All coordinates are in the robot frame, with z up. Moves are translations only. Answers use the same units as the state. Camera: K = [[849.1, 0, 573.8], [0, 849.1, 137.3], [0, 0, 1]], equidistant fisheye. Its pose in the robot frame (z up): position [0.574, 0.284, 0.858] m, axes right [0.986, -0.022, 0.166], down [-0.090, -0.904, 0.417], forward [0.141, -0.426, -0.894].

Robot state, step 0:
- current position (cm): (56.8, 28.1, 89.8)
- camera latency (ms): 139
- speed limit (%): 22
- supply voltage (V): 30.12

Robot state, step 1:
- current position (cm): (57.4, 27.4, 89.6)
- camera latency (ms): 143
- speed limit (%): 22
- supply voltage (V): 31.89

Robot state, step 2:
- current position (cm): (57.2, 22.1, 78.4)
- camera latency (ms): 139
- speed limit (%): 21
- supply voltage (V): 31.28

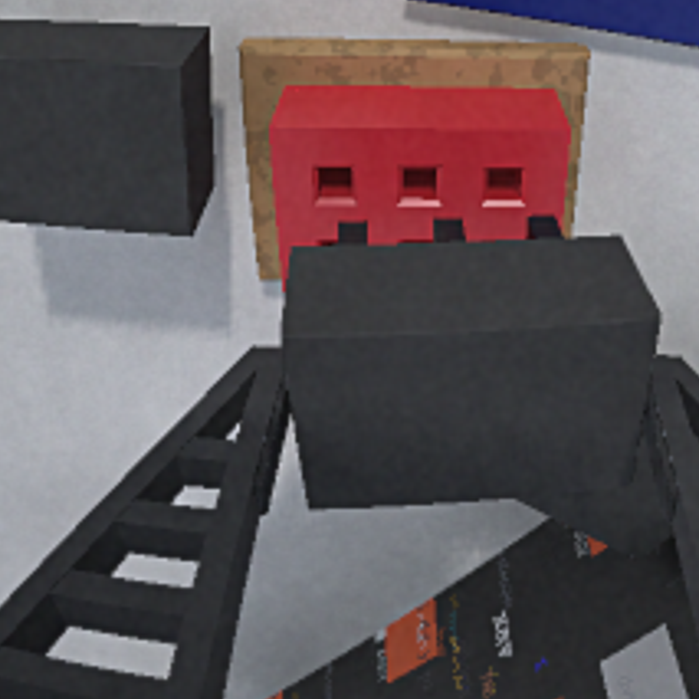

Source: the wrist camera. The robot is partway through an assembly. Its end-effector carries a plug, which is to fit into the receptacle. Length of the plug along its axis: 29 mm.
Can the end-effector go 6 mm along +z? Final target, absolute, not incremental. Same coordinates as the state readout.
(57.2, 22.1, 79.0)
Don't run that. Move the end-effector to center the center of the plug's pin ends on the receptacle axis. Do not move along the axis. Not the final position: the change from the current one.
(-0.4, 0.0, 0.0)
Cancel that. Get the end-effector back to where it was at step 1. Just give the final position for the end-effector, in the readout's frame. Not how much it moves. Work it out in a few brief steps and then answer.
Now at (57.2, 22.1, 78.4)
Move by (0.2, 5.3, 11.2)
x: 57.2 + 0.2 = 57.4
y: 22.1 + 5.3 = 27.4
z: 78.4 + 11.2 = 89.6
=> (57.4, 27.4, 89.6)
